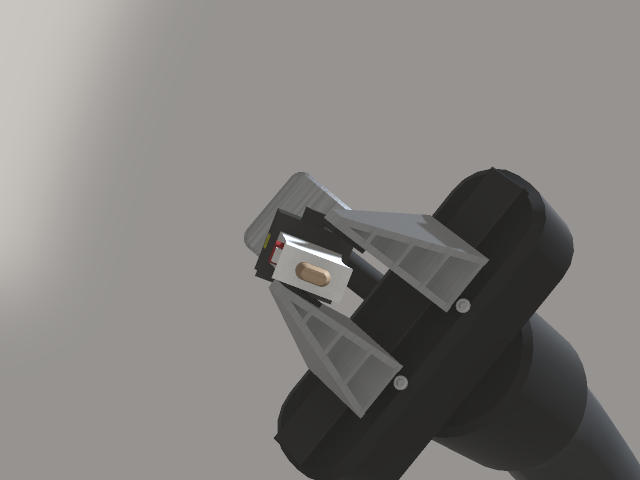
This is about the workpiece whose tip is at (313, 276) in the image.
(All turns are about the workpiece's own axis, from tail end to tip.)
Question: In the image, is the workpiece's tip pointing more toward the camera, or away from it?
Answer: toward
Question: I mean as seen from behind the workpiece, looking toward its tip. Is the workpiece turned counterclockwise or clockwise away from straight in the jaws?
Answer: clockwise
